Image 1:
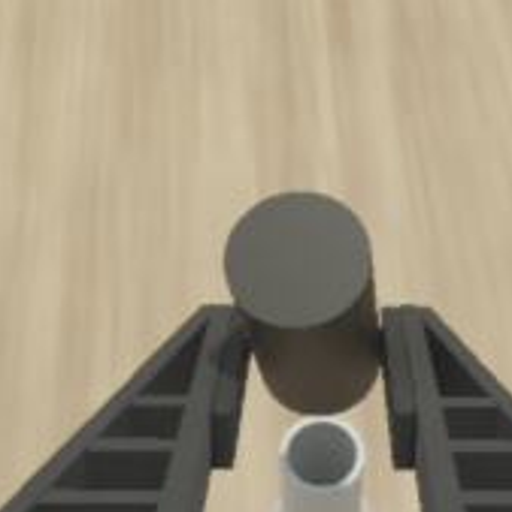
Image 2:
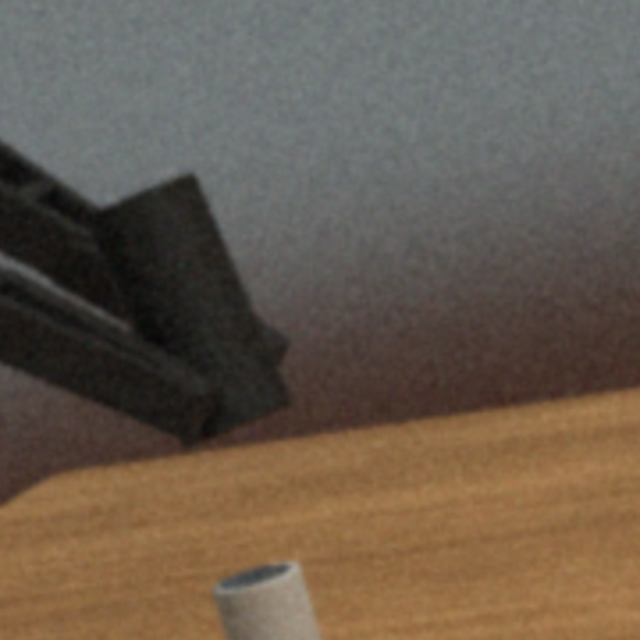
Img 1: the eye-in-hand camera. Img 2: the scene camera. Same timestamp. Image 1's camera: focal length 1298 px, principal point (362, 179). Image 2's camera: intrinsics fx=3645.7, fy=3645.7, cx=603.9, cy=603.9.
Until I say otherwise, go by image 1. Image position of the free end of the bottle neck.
(322, 453)
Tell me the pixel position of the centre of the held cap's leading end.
(320, 358)
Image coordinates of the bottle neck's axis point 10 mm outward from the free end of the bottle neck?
(322, 417)
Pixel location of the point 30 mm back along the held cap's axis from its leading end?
(297, 258)
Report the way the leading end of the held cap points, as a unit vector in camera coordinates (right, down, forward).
[0.05, 0.45, 0.89]
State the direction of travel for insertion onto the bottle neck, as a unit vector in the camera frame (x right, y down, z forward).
[-0.03, 0.61, 0.79]
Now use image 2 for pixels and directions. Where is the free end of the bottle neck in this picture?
(255, 576)
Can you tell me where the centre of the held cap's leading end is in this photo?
(239, 427)
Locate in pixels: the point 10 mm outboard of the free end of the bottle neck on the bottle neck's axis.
(233, 500)
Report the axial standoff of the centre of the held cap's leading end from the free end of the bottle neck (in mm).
18.8 mm
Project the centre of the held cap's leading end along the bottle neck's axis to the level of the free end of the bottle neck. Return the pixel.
(280, 571)
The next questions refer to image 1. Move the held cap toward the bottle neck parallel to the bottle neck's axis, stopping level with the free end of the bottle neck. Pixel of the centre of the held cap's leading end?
(319, 429)
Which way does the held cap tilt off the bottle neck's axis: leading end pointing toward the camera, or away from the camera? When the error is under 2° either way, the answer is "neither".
away
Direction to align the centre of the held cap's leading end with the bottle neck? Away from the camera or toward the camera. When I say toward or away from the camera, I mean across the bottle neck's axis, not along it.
toward
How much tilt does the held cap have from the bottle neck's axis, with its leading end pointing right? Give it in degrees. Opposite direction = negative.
+4
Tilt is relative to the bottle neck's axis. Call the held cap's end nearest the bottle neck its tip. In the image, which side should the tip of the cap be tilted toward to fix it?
Left
